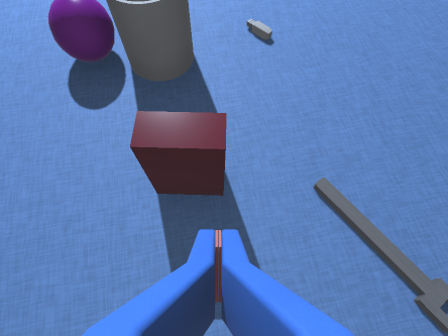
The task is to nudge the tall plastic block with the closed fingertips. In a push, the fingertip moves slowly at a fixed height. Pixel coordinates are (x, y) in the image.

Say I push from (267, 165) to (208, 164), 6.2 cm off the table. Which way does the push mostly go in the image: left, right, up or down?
left

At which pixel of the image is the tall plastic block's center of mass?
(186, 159)

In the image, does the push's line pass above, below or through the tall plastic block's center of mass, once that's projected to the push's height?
Below it

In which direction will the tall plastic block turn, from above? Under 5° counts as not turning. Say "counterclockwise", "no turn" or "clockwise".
clockwise
